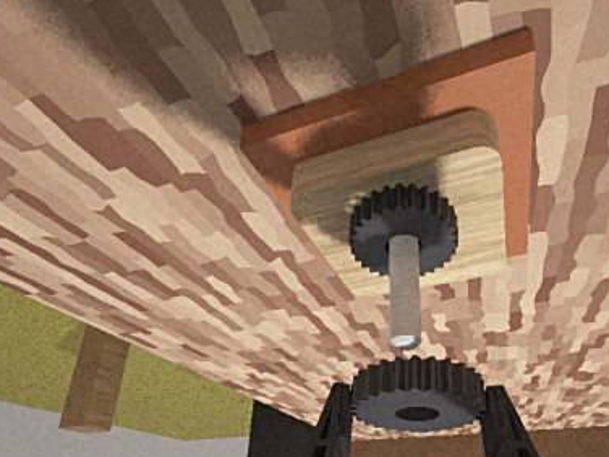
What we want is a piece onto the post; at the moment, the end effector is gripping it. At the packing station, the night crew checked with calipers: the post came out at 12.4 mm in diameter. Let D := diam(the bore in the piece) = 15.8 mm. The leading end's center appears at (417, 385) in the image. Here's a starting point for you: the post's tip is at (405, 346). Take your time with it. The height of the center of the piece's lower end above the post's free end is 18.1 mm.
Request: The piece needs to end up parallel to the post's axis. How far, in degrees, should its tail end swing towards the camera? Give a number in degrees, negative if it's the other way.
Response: -5
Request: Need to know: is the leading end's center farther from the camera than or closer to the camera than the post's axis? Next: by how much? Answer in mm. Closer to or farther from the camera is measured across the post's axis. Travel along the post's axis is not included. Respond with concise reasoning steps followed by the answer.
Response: Leading end at (417, 385), post at (405, 346)
Gap along the axis ≈ 18.1 mm
Pushed straight on, it lands at (415, 339)
Its miss has a component of 6.6 px closer to the camera
Scale that way ≈ 1.11 px/mm
Offset = 6.6 / 1.11 = 5.9 mm
Answer: closer, 5.9 mm
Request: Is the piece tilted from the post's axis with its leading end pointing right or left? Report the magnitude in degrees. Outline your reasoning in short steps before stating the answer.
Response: Leading end at (417, 385)
10 mm back along its center line: (417, 412)
If it were straight, that would be at (418, 412)
The difference has a component of 0.8 px left
At about 2.88 px/mm, that's 0.8 / 2.88 = 0.3 mm
Its tail end leans asin(0.3 / 10) = 2° that way, so its leading end points right
Answer: right, 2°
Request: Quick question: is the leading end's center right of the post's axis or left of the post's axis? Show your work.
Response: Leading end at (417, 385), post at (405, 346)
Gap along the axis ≈ 18.1 mm
Pushed straight on, it lands at (415, 339)
Its miss has a component of 10.3 px right
Scale that way ≈ 2.63 px/mm
Offset = 10.3 / 2.63 = 3.9 mm
Answer: right
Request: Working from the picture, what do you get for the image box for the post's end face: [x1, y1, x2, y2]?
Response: [394, 341, 416, 350]
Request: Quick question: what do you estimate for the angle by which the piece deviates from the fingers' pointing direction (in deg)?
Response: 16°
